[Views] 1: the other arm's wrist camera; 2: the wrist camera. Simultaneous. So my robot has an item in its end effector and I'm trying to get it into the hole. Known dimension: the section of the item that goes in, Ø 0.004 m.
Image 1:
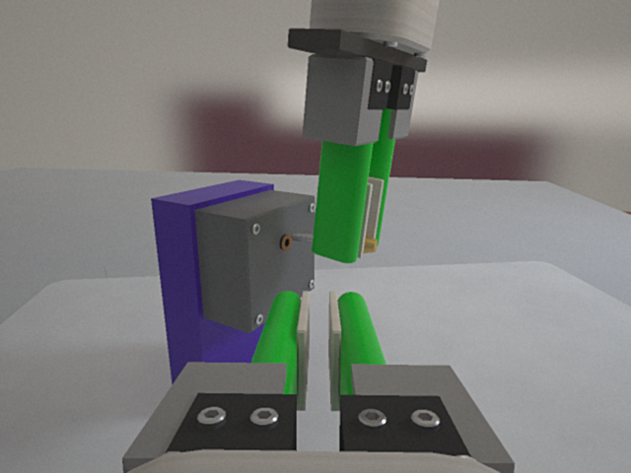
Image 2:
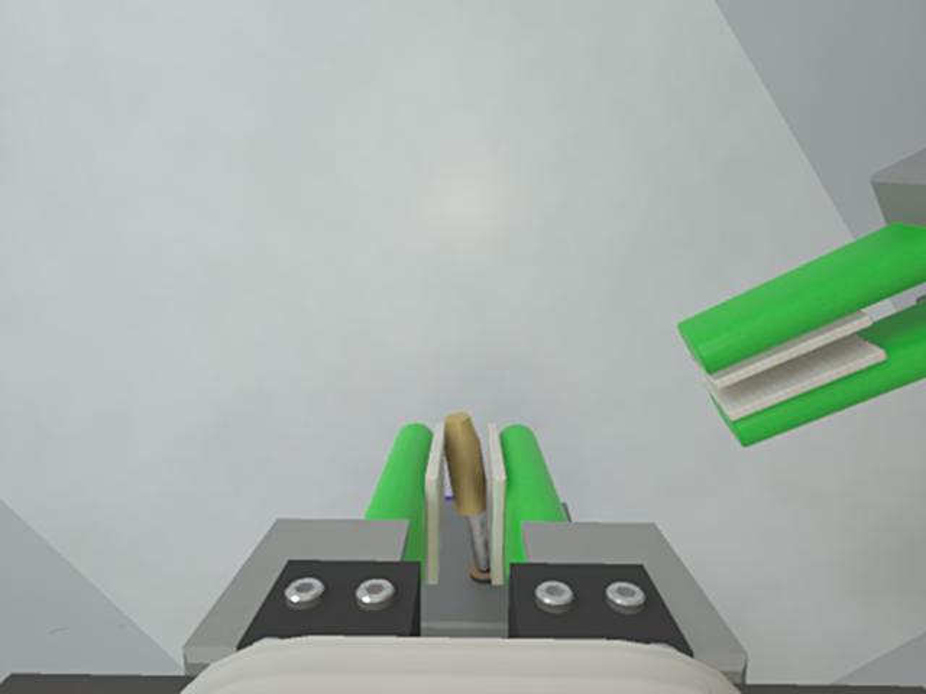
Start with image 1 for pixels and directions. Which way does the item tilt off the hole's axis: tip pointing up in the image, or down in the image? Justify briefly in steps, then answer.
Tip at (292, 236)
30 mm back along its center line: (351, 243)
If it were straight, that would be at (347, 246)
The difference has a component of 4.6 px up in the image
At about 2.17 px/mm, that's 4.6 / 2.17 = 2.1 mm
Its back end leans asin(2.1 / 30) = 4° that way, so its tip points down in the image
Answer: down
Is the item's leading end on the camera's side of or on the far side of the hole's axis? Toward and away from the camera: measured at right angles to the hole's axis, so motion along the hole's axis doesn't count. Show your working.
Image 1: tip at (292, 236), hole at (287, 242)
Image 2: tip at (483, 567), hole at (484, 568)
Let g be the gap along the axis, d the offset away from image 1's camera, and s the offset downward in image 1
s ≈ -3.7 mm
In image 1 it looks 2.0 mm out along the axis: 0.84 g + 0.54 d + 0.01 s = 2.0
In image 2 it looks -0.4 mm across the axis (right is positive): -0.94 d + 0.33 s = -0.4
Solving: g = 3.0 mm, d = -0.9 mm
Answer: camera's side
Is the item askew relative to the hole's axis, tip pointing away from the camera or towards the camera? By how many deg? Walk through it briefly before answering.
If it were straight, the item would be seen about 58° from end-on
It's seen about 66° from end-on
Its back end leans 66 - 58 = 8° away from the camera, so its tip points towards the camera
Answer: 8° towards
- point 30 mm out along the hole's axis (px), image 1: (340, 253)
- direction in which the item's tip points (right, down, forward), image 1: [-0.93, -0.10, 0.35]
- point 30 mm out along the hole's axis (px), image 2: (486, 464)
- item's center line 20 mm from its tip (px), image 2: (471, 498)
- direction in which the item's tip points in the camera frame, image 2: [0.16, 0.95, 0.26]
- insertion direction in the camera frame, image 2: [-0.01, 0.97, 0.25]
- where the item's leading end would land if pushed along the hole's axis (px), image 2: (483, 577)
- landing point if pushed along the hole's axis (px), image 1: (287, 235)
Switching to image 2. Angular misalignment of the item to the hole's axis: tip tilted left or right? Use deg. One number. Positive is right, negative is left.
+9
